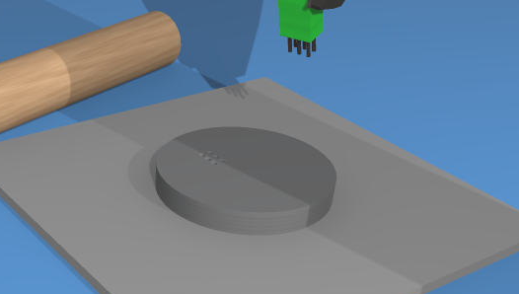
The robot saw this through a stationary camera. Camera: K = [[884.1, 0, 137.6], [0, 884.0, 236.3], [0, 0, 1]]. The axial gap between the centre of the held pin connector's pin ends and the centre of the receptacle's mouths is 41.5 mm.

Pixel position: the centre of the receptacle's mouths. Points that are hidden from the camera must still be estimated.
(211, 157)

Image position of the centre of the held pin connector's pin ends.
(302, 51)

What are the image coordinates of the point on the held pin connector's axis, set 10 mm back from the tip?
(301, 24)

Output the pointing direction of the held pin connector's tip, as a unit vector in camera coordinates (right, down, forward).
[0.15, 0.73, 0.67]

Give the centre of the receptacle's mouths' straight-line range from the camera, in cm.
32.0 cm

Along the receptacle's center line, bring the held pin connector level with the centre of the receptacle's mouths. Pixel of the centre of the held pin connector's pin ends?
(285, 161)

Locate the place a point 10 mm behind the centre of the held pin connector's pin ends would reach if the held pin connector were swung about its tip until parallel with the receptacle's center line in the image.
(306, 22)

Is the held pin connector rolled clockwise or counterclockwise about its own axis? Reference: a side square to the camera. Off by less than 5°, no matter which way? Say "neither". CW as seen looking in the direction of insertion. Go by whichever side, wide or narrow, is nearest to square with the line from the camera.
Clockwise

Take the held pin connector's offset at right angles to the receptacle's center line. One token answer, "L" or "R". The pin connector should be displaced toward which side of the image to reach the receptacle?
L

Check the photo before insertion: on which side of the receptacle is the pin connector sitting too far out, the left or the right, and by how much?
The right, 26.4 mm

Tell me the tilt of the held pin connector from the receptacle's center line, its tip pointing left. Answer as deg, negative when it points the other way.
-9

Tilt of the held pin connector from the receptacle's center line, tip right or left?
Right

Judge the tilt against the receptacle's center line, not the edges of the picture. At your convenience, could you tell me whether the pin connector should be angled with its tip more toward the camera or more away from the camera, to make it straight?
Toward

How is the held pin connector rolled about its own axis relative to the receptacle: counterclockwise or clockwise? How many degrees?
17° counterclockwise

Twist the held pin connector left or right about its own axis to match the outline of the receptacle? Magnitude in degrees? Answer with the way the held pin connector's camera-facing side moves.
17° left

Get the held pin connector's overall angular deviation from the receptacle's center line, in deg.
15
